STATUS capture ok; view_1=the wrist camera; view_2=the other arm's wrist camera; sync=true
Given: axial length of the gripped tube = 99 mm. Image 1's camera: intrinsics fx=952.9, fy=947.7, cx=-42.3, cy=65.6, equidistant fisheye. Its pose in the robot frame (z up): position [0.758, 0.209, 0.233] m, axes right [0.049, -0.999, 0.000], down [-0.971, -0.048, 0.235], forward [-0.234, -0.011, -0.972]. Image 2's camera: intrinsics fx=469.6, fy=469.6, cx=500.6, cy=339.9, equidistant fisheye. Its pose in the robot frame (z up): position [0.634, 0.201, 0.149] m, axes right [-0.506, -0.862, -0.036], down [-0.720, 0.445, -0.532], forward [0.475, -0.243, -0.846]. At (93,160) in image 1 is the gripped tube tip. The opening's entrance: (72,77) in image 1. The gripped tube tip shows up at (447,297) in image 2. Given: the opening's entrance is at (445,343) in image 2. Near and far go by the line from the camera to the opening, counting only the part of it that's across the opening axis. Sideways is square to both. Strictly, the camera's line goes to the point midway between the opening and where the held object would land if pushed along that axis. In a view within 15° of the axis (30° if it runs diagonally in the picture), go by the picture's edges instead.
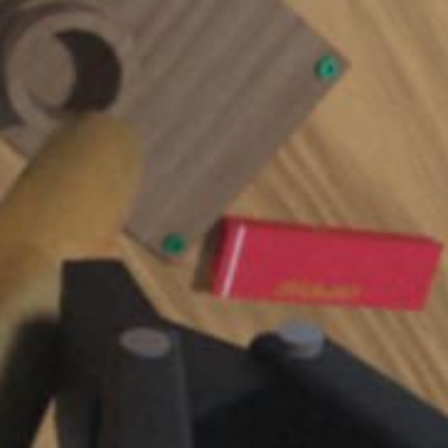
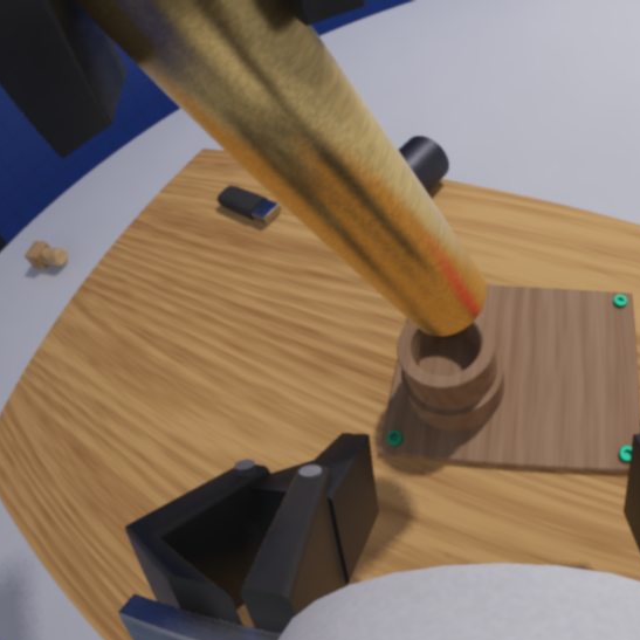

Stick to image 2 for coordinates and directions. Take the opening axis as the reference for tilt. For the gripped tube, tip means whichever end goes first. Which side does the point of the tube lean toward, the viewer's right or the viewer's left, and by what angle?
The viewer's right, 17°
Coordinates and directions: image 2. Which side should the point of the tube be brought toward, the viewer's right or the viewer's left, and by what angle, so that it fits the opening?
The viewer's left, 17°
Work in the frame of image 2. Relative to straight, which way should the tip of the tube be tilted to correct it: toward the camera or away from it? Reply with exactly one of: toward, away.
toward
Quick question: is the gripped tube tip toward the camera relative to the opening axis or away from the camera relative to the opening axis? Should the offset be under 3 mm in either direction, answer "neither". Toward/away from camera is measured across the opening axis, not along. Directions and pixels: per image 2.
toward
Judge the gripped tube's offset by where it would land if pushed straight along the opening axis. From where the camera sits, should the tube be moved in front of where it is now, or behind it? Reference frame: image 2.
behind
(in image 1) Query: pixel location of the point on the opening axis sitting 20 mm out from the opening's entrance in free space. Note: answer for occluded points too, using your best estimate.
(84,102)
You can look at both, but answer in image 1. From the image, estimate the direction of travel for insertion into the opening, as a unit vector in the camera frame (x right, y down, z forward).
[0.00, -0.23, 0.97]
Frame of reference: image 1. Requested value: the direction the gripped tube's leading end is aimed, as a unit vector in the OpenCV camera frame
[0.30, -0.22, 0.93]
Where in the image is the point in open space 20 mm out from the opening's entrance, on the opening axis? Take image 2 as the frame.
(434,302)
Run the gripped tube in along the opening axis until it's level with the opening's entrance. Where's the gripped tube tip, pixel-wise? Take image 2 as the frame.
(461,362)
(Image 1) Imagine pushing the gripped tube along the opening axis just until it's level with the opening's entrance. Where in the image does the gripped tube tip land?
(74,114)
